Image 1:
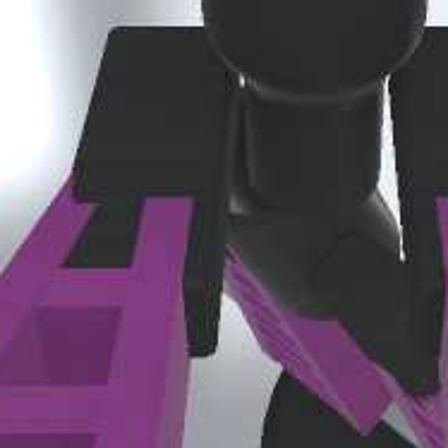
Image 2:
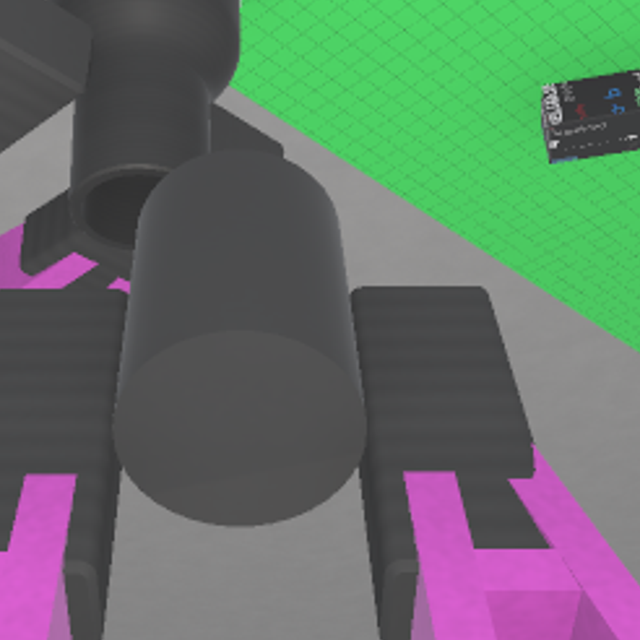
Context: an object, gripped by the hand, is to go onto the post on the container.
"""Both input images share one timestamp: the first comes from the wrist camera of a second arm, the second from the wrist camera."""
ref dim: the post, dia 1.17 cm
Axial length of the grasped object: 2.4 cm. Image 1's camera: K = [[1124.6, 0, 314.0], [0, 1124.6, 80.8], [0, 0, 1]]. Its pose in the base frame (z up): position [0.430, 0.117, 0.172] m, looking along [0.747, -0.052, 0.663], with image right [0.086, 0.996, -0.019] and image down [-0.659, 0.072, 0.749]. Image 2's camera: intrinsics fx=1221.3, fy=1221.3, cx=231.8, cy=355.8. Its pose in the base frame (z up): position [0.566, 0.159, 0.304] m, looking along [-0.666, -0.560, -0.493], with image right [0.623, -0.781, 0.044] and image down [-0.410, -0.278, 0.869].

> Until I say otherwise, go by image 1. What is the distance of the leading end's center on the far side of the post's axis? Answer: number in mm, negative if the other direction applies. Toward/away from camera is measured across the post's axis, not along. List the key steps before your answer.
Image 1: leading end at (257, 151), post at (314, 170)
Image 2: leading end at (238, 239), post at (140, 211)
Let g be the gap along the axis, d the offset away from image 1's camera, and s the offset to the right in image 1
s ≈ -5.2 mm
In image 1 it looks -1.8 mm out along the axis: 0.7 g - 0.72 d - 0.03 s = -1.8
In image 2 it looks 7.9 mm across the axis (right is positive): 0.66 d - 0.75 s = 7.9
Solving: g = 3.4 mm, d = 6.1 mm
Answer: 6.1
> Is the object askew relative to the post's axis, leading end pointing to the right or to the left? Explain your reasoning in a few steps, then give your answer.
Leading end at (257, 151)
20 mm back along its center line: (318, 235)
If it were straight, that would be at (263, 285)
The difference has a component of 56.5 px to the right
At about 9.25 px/mm, that's 56.5 / 9.25 = 6.1 mm
Its back end leans asin(6.1 / 20) = 18° that way, so its leading end points to the left
Answer: Left
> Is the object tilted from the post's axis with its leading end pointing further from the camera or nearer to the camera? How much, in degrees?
Nearer, 16 degrees
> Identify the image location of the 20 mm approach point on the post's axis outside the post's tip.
(314, 309)
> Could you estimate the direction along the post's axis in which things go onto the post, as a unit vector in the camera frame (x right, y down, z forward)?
[0.00, -0.75, -0.66]
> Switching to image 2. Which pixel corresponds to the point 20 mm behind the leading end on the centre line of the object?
(239, 392)
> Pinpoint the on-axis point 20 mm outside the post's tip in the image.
(137, 430)
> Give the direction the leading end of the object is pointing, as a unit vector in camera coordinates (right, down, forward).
[0.00, -0.59, 0.81]
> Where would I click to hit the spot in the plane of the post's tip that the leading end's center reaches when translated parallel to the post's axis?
(237, 206)
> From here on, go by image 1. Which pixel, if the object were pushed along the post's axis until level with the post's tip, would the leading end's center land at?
(255, 126)
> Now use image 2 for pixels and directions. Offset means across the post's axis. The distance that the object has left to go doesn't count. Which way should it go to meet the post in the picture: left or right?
Left
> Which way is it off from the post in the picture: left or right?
Right
